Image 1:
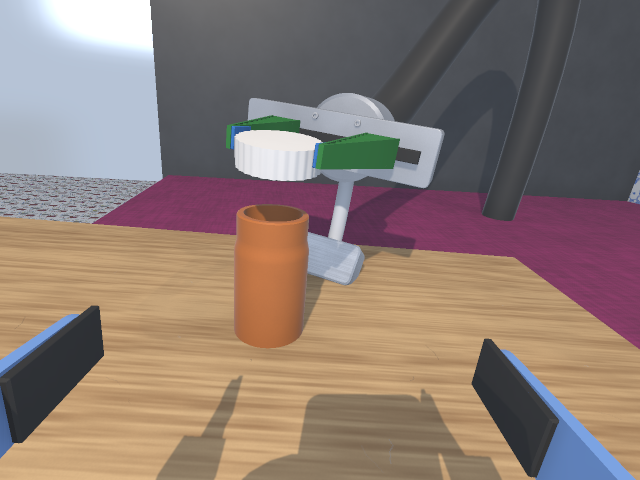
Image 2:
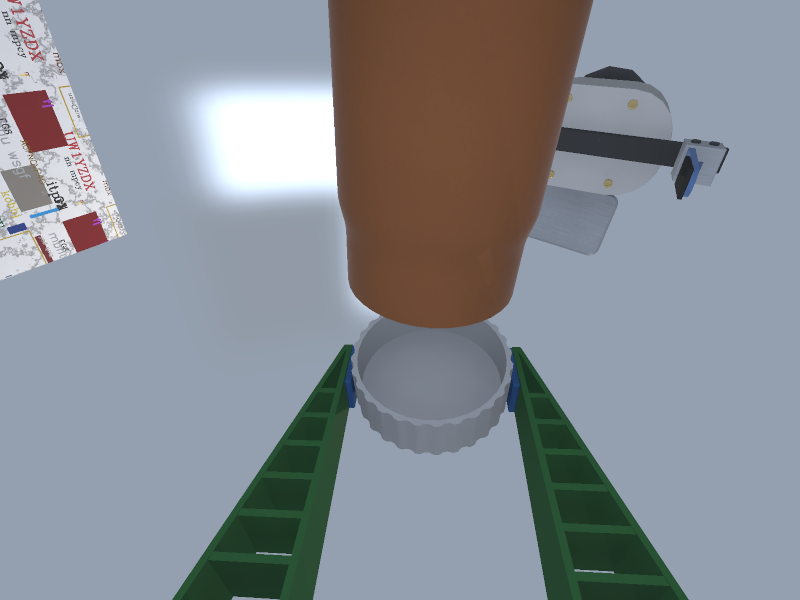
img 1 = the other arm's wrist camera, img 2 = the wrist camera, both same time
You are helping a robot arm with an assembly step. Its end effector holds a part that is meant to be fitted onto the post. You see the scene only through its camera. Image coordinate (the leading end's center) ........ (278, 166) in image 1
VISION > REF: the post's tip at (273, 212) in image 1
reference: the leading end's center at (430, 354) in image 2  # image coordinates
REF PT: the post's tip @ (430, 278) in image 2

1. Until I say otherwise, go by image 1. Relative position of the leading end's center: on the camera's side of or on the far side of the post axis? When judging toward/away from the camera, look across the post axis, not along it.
Camera's side

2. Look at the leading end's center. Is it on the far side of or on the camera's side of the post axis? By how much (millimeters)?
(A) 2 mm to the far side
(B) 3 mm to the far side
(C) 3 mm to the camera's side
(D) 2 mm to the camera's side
D

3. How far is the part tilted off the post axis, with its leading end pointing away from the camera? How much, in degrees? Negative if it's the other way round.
+8.3
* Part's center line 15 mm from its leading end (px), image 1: (280, 139)
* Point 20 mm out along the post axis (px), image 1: (274, 179)
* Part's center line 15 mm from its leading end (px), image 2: (430, 384)
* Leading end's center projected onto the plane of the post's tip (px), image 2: (439, 278)
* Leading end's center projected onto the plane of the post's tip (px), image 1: (276, 213)

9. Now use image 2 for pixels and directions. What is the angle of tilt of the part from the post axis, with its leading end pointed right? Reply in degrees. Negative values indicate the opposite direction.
-4.2

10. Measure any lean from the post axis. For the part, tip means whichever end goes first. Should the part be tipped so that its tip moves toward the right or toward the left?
Its tip should move toward the right.
